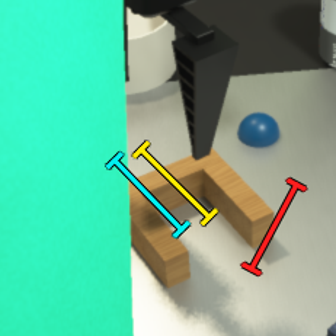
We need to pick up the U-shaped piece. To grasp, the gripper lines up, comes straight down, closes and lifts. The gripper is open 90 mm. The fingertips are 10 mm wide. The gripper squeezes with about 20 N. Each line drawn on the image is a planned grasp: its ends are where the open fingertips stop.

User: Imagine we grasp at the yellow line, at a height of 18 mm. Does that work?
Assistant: Yes.
